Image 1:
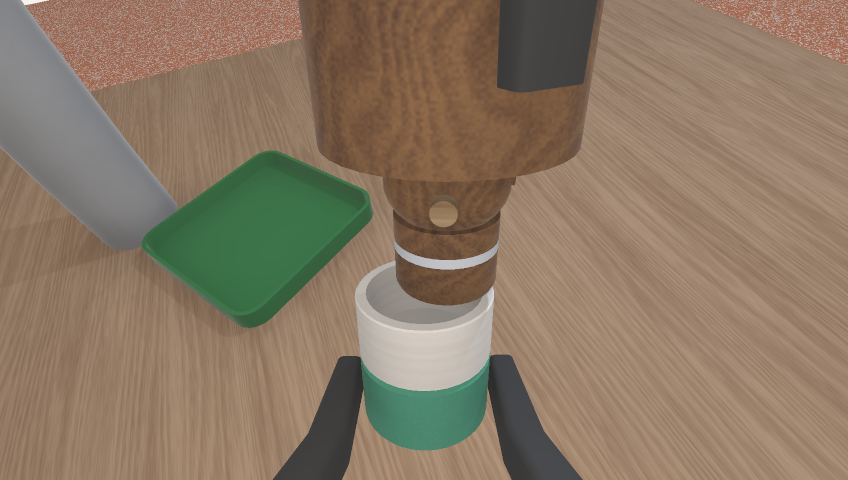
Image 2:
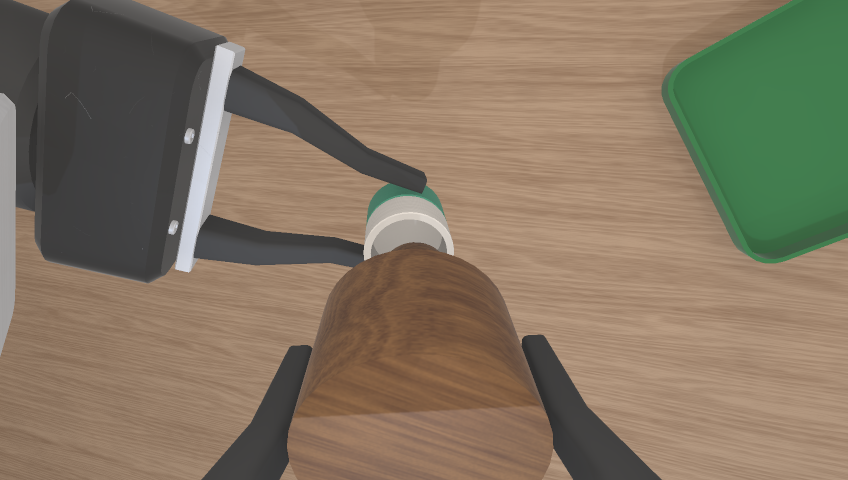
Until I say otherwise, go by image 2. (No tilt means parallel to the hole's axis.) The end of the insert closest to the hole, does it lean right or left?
It leans right.
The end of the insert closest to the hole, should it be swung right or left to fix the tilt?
It should be swung left.
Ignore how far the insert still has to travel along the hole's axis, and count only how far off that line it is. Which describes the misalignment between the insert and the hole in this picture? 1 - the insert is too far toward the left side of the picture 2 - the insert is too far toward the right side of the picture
2
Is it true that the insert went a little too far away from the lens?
Yes
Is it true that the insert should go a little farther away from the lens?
No
